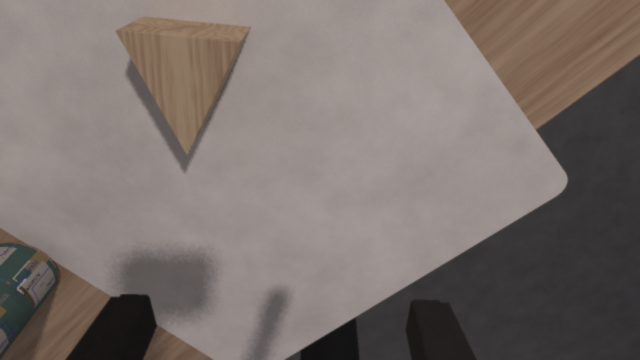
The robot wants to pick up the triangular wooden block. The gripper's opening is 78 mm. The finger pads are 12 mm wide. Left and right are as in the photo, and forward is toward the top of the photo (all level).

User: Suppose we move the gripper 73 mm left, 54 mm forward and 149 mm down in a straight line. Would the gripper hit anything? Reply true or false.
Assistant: true
